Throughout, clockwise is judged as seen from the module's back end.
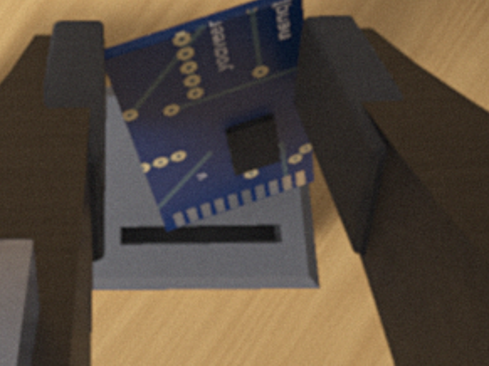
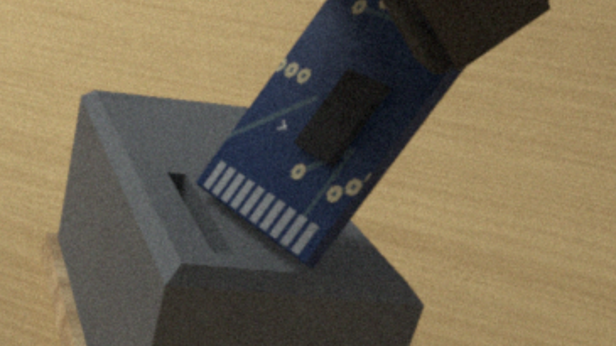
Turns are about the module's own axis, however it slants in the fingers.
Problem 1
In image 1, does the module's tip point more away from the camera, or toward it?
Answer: away
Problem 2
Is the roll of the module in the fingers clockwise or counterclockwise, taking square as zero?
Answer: counterclockwise
